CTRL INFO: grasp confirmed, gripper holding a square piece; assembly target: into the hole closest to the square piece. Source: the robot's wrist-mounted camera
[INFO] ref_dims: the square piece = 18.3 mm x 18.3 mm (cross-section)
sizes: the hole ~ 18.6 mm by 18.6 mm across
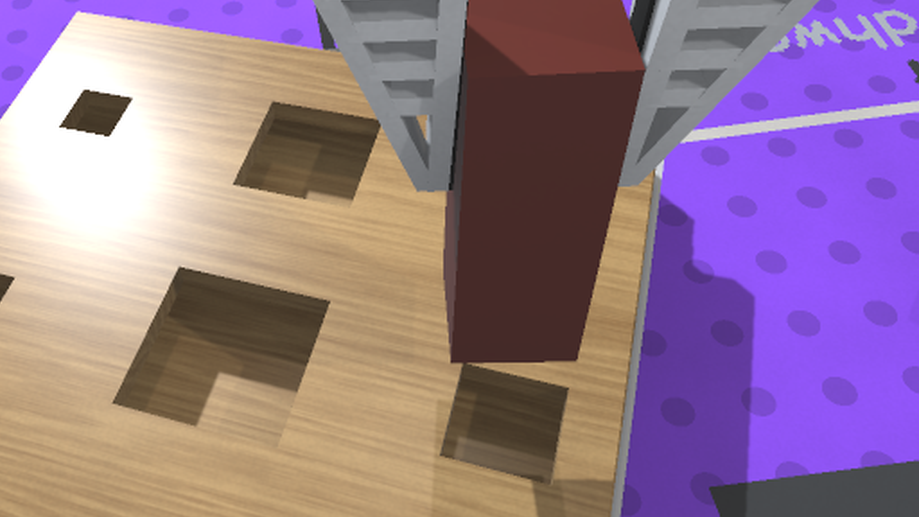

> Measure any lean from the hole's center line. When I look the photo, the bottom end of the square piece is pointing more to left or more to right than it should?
right

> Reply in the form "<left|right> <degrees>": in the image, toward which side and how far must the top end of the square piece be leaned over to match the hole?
right 2

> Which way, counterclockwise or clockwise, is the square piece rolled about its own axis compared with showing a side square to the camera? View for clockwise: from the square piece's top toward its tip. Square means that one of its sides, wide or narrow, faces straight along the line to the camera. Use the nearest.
counterclockwise

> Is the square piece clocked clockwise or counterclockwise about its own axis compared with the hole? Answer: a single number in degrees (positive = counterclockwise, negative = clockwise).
16

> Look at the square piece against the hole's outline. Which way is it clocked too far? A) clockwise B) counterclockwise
B

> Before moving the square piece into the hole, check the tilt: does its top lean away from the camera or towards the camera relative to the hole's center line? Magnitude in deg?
away, 4°

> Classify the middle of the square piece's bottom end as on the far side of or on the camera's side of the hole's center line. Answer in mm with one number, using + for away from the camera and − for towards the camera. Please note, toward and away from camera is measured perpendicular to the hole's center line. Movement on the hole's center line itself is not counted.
5.4

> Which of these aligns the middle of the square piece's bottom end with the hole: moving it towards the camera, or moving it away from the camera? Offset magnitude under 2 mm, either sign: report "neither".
towards

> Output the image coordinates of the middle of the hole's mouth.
(505, 421)

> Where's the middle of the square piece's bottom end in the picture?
(506, 313)

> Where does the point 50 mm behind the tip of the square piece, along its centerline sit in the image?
(540, 49)

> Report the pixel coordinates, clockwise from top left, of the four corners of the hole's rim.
(462, 362), (568, 387), (552, 485), (439, 455)

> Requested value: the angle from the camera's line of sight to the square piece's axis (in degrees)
38°

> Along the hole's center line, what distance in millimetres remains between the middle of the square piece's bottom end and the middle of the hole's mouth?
24.4 mm

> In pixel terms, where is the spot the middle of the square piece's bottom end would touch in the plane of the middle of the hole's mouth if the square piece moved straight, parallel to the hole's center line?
(493, 389)

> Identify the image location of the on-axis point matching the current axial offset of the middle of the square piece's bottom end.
(521, 346)

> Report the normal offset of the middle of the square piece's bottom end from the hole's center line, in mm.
6.2 mm
